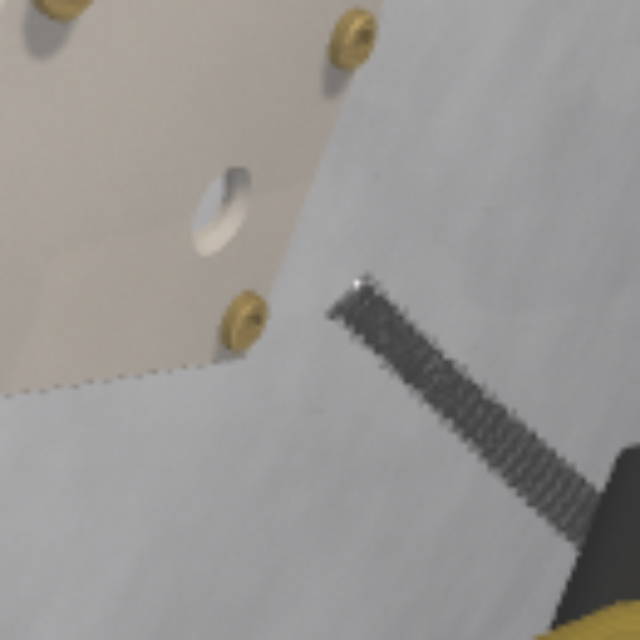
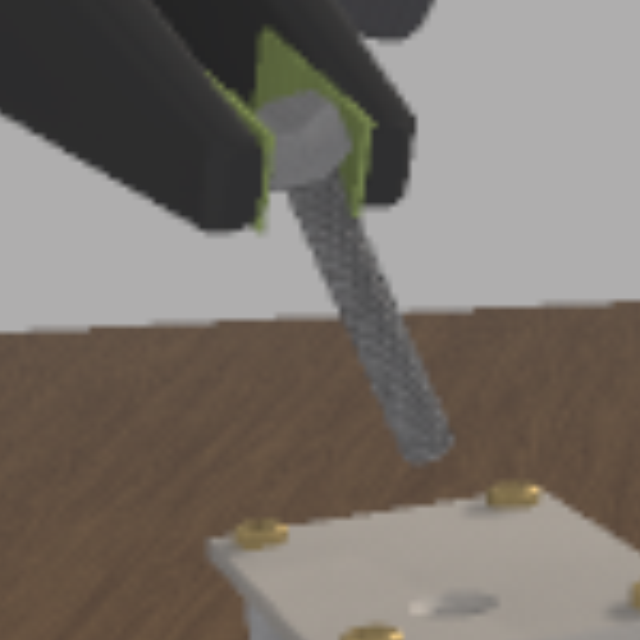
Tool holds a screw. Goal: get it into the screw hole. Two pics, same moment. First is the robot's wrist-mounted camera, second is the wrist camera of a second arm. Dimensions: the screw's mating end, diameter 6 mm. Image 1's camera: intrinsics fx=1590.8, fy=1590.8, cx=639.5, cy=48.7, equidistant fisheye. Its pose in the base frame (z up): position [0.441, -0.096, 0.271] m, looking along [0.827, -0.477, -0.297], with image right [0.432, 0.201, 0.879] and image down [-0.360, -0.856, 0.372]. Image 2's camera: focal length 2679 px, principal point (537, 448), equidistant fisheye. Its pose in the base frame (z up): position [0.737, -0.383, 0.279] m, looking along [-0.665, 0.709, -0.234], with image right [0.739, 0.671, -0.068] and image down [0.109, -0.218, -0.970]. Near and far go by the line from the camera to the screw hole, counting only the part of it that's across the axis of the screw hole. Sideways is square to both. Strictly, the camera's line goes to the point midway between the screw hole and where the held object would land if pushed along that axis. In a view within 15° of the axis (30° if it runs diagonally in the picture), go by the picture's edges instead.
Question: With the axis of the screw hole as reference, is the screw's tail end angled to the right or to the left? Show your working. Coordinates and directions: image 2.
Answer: Leading end at (428, 447)
30 mm back along its center line: (327, 217)
If it were straight, that would be at (406, 169)
The difference has a component of 81.1 px to the left
At about 9.73 px/mm, that's 81.1 / 9.73 = 8.3 mm
Its tail end leans asin(8.3 / 30) = 16° that way, so its leading end points to the right
Answer: left

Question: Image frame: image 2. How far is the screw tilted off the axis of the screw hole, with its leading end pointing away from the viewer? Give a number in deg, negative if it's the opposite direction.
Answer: 20

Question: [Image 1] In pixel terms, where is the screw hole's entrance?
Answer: (222, 211)

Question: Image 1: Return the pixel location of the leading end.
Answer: (346, 293)

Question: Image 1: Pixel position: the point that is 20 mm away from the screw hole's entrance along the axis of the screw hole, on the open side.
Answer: (391, 300)

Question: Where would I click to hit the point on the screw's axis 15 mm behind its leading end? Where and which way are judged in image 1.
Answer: (465, 406)

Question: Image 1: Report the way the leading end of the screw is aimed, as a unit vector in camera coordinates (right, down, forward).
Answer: [-0.72, -0.69, 0.03]

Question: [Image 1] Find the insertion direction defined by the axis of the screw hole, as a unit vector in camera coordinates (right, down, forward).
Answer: [-0.88, -0.37, 0.30]

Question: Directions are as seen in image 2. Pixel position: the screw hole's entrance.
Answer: (454, 604)

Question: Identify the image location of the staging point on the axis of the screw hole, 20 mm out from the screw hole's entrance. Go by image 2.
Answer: (439, 423)

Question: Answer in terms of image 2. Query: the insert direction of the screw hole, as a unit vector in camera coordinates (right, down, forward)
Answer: [0.07, 0.97, 0.23]

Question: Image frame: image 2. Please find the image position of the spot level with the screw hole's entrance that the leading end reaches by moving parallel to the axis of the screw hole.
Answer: (440, 599)

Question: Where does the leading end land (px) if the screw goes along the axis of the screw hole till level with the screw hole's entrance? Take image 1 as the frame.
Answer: (204, 216)

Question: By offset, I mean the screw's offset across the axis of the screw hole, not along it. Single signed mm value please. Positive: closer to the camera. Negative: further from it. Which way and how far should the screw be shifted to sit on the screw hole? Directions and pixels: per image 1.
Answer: -2.7

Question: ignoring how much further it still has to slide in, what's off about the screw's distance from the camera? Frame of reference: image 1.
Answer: it's too close

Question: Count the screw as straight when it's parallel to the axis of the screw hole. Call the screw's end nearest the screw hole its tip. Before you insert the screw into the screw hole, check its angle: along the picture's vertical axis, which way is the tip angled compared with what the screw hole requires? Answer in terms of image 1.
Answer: Up

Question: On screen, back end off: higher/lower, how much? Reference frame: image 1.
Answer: Lower, 17°
